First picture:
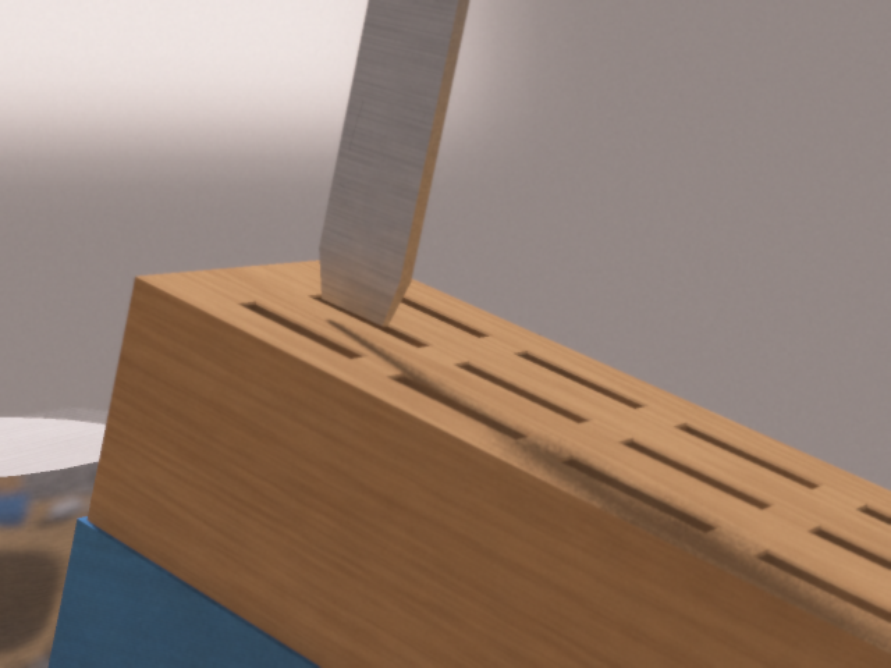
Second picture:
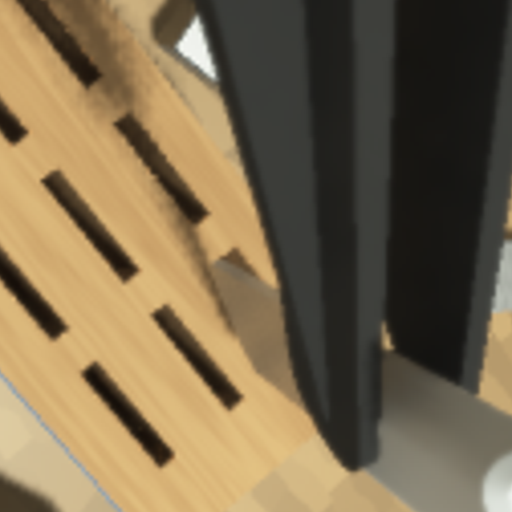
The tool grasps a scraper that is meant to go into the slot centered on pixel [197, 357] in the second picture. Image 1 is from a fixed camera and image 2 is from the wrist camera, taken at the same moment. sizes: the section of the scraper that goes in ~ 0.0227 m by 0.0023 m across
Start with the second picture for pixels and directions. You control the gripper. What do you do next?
Swing the scraper's back end 6.4° up in the image, pivoting on its tip. Roll it 15.1° counterclockwise, as seen from its back end. Move the scraper 6 mm left and 9 mm down in the image. Then guide it straight in.
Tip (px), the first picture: (354, 312)
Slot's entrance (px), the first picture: (369, 320)
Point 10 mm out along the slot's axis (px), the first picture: (383, 264)
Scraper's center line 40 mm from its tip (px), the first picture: (403, 69)
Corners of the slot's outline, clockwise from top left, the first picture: (309, 296), (324, 294), (432, 344), (417, 347)
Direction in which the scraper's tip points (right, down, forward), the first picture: [-0.21, 0.96, 0.18]
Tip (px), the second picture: (229, 309)
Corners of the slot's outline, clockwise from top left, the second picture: (150, 315), (166, 302), (243, 397), (228, 410)
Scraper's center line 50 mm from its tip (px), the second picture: (297, 356)
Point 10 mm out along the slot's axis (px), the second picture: (208, 361)
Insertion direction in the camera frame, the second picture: [-0.32, -0.11, 0.94]
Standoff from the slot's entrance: 4 mm
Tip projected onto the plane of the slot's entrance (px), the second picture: (225, 309)
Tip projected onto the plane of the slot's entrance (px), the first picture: (348, 333)

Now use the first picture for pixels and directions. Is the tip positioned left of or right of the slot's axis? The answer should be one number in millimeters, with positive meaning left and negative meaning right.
3

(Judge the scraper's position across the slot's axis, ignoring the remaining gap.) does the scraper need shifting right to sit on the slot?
yes
